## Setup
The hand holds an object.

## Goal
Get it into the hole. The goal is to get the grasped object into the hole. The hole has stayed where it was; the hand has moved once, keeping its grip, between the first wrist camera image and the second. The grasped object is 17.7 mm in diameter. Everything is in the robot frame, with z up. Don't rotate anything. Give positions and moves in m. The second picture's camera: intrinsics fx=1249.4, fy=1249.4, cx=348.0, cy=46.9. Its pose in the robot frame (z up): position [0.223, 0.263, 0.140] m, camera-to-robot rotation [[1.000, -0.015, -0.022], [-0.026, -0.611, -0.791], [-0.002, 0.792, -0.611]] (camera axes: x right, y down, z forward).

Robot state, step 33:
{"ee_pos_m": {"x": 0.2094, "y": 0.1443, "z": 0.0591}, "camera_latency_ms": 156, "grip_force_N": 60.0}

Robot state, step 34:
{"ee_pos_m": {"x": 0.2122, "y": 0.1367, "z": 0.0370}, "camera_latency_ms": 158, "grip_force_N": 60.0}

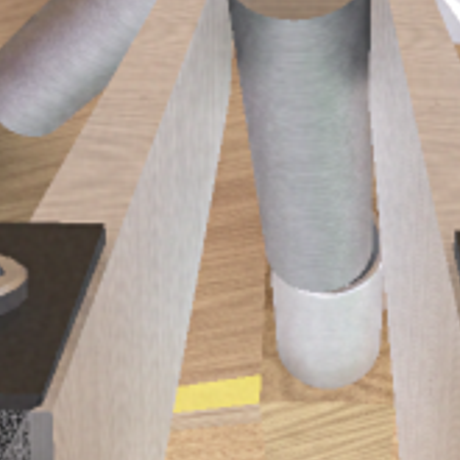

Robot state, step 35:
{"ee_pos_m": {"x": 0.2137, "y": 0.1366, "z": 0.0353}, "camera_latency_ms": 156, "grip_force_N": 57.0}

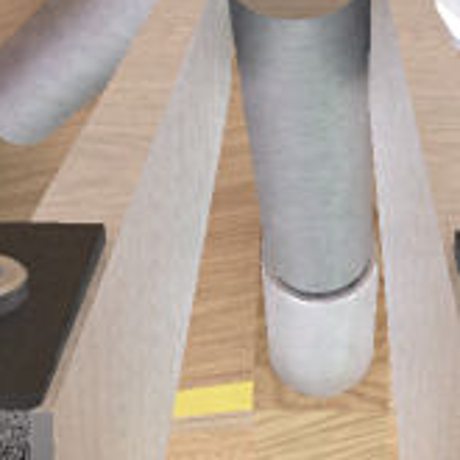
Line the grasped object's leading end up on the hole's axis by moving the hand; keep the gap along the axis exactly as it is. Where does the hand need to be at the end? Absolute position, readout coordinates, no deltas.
{"x": 0.2137, "y": 0.1366, "z": 0.0289}

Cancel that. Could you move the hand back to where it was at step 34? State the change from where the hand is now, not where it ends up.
{"x": -0.0015, "y": 0.0001, "z": 0.0017}

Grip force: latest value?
57.0 N
